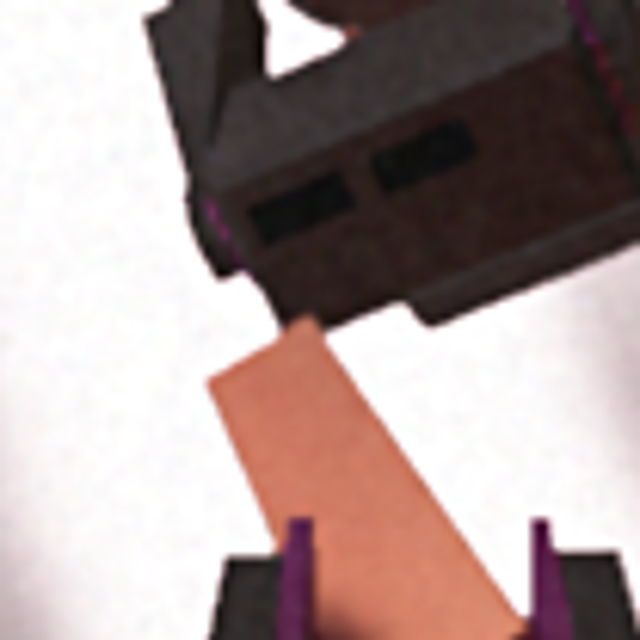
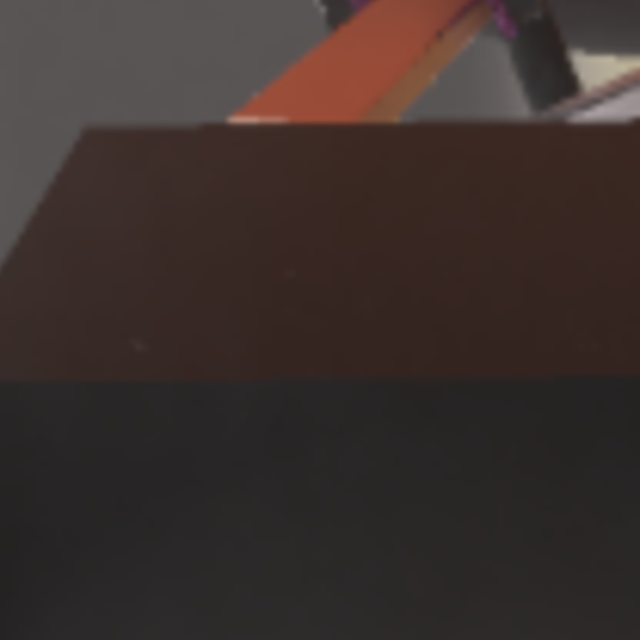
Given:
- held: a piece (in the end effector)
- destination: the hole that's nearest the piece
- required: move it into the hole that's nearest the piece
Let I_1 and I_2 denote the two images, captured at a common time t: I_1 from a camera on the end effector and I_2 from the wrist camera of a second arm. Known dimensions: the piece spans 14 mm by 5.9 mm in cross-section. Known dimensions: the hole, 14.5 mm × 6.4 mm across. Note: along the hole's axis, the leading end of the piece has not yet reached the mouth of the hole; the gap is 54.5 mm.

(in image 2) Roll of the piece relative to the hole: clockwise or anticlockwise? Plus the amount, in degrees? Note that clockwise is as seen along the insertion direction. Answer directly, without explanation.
Anticlockwise, 2 deg
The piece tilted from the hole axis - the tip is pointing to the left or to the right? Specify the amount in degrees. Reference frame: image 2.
Left, 15 deg
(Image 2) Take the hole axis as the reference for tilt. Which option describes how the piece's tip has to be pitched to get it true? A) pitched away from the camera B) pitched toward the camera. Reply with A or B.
B
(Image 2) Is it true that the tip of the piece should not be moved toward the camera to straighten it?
No
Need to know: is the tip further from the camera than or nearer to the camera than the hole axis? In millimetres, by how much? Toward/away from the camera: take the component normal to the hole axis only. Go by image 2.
Further, 2 mm
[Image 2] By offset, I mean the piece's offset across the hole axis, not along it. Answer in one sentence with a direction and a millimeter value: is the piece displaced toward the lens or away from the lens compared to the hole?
It is displaced 2 mm away from the lens.
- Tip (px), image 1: (268, 369)
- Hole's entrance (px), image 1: (301, 208)
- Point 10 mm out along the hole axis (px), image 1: (298, 234)
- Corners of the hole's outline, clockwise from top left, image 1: (244, 208), (339, 167), (359, 208), (264, 248)
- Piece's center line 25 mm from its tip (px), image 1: (315, 453)
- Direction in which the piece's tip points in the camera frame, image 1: [-0.19, -0.08, 0.98]
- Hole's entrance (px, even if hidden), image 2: (238, 348)
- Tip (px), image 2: (287, 147)
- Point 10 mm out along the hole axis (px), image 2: (250, 297)
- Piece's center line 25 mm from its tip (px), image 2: (355, 83)
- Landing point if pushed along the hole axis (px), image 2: (234, 366)
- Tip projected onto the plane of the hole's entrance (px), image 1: (294, 199)
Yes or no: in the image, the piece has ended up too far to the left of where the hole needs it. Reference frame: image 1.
Yes
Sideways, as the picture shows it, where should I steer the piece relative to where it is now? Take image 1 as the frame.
Further right
